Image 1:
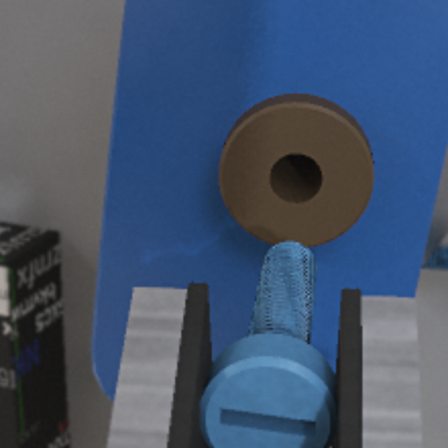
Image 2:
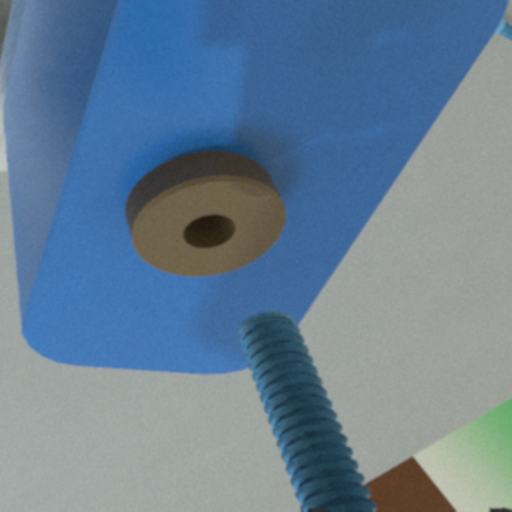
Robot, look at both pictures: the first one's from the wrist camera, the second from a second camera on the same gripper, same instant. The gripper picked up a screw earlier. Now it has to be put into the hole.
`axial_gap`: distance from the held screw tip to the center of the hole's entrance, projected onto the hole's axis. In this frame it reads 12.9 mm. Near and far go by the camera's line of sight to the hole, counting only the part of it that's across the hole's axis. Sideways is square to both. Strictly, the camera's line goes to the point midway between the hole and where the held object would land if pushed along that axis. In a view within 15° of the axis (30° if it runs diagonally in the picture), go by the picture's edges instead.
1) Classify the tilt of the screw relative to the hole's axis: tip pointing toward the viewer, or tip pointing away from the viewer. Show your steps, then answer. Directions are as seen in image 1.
Tip at (290, 265)
20 mm back along its center line: (276, 361)
If it were straight, that would be at (282, 372)
The difference has a component of 10.2 px toward the viewer
At about 11.66 px/mm, that's 10.2 / 11.66 = 0.9 mm
Its rear end leans asin(0.9 / 20) = 3° that way, so its tip points away from the viewer
Final answer: Away
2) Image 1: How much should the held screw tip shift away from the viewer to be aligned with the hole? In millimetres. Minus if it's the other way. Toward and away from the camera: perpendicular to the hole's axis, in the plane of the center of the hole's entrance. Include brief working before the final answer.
Image 1: tip at (290, 265), hole at (296, 178)
Image 2: tip at (265, 326), hole at (209, 231)
Let g be the gap along the axis, d the offset away from image 1's camera, and s the offset to the right in image 1
s ≈ 0.1 mm
In image 1 it looks 7.9 mm out along the axis: 0.33 g + 0.94 d = 7.9
In image 2 it looks 8.3 mm out along the axis: 0.8 g - 0.54 d - 0.26 s = 8.3
Solving: g = 13.0 mm, d = 3.8 mm
Final answer: -3.8
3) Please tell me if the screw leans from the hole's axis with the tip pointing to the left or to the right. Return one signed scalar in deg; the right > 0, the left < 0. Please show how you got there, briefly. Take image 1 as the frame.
Tip at (290, 265)
20 mm back along its center line: (276, 361)
If it were straight, that would be at (282, 372)
The difference has a component of 6.7 px to the left
At about 13.3 px/mm, that's 6.7 / 13.3 = 0.5 mm
Its rear end leans asin(0.5 / 20) = 1° that way, so its tip points to the right
Final answer: 1
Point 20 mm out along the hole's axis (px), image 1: (289, 257)
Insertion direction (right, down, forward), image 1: [0.00, -0.45, 0.89]
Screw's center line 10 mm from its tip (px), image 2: (317, 455)
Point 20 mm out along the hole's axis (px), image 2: (284, 436)
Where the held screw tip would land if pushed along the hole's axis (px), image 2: (217, 206)
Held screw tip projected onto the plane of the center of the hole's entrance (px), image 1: (293, 214)
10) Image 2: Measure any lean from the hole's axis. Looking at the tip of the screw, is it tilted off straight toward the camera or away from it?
Toward
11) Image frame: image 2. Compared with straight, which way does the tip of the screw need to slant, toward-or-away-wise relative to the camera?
Away from the camera
